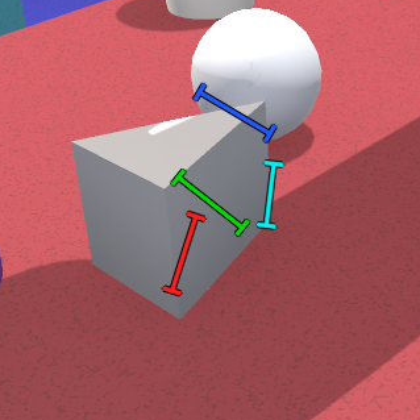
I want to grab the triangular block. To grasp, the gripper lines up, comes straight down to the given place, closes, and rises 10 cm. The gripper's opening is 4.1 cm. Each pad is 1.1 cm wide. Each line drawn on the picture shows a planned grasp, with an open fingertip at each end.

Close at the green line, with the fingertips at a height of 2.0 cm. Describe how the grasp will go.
It's held firmly, and lifts cleanly.
